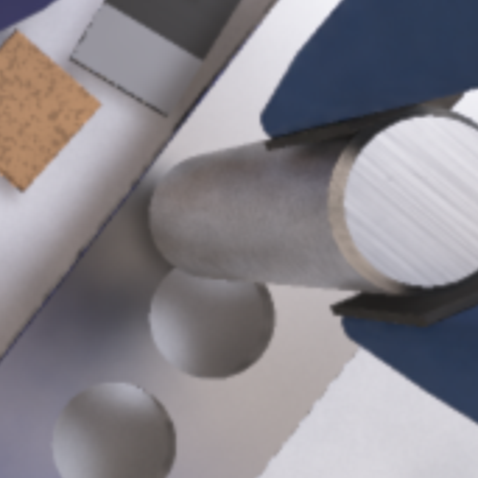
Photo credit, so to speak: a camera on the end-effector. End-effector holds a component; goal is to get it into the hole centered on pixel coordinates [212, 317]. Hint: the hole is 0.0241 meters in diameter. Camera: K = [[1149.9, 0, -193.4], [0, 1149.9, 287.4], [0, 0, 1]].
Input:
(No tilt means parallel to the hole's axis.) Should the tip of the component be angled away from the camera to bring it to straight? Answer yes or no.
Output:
yes
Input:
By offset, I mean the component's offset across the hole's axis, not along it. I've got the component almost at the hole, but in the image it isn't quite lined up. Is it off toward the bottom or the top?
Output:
top
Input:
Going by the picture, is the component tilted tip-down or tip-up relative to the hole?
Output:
tip-up
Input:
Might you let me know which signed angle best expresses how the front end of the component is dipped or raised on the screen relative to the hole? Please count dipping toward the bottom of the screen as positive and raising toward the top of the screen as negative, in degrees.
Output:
-2°
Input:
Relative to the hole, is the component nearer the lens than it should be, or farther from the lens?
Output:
Nearer
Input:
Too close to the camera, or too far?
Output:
Too close.
